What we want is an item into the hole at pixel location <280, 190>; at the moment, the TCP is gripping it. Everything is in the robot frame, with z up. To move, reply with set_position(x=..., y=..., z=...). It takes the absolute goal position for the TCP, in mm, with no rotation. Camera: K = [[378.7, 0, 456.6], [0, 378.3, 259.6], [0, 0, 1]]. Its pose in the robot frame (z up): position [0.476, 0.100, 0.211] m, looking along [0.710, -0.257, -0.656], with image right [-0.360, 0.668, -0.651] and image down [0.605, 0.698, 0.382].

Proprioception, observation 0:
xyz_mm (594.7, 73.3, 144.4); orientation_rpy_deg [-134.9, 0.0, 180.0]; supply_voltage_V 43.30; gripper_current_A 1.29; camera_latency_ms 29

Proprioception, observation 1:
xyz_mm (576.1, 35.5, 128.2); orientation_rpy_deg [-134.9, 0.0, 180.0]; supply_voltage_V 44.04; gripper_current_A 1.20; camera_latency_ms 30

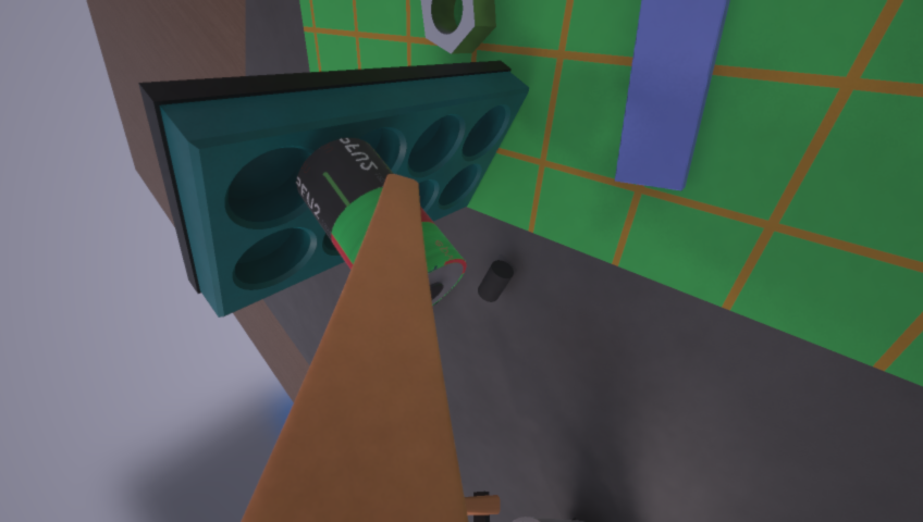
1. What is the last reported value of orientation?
[-134.9, 0.0, 180.0]

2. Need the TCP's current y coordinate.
35.5

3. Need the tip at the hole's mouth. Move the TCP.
set_position(x=582.1, y=30.8, z=148.8)

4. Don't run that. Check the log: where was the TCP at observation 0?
(594.7, 73.3, 144.4)
